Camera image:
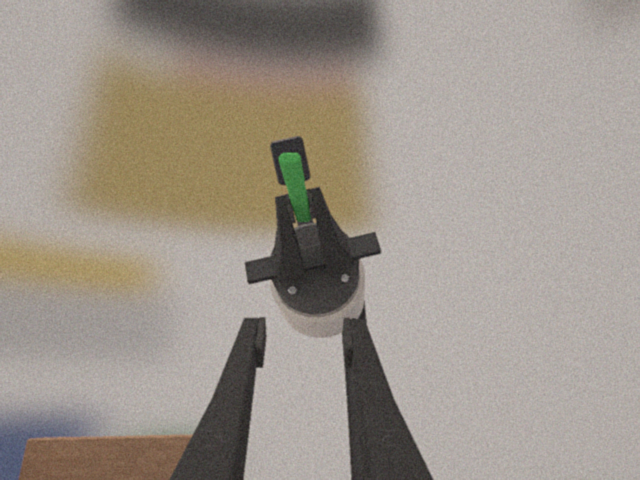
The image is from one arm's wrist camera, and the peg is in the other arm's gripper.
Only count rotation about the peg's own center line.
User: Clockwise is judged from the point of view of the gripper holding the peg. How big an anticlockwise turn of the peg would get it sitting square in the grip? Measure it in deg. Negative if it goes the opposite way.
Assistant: -11
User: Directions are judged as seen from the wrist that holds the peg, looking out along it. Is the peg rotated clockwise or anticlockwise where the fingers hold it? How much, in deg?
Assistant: Anticlockwise, 11°
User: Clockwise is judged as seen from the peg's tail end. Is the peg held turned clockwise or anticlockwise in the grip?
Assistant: Anticlockwise
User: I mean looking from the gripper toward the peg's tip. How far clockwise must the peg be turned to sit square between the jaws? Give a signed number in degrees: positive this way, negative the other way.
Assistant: 11
